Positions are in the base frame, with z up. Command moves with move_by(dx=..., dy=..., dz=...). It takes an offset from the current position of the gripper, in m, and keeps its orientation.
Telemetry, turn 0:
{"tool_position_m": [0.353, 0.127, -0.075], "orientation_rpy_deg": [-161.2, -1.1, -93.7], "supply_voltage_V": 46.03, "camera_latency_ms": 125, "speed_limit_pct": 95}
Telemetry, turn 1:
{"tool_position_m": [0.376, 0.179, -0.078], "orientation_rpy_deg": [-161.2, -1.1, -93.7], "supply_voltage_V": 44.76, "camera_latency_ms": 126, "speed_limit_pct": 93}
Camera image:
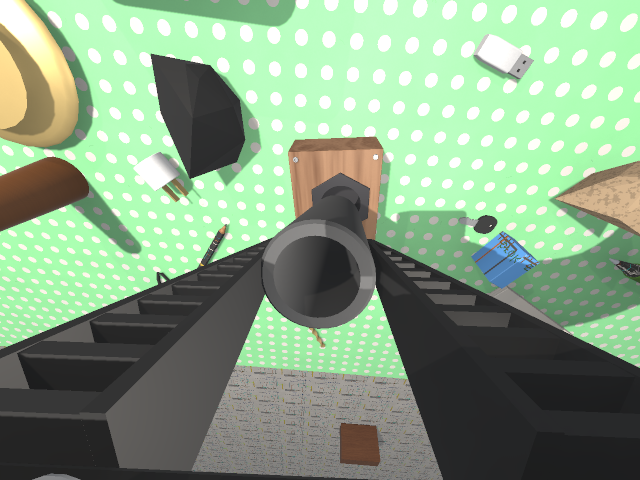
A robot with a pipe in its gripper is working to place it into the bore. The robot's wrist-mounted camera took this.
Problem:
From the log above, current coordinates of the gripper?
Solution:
[0.376, 0.179, -0.078]

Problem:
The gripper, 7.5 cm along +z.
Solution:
move_by(dx=0.000, dy=0.000, dz=0.075)

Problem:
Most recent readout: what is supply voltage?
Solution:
44.76 V

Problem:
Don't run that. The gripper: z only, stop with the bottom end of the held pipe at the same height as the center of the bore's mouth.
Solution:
move_by(dx=0.000, dy=0.000, dz=-0.044)
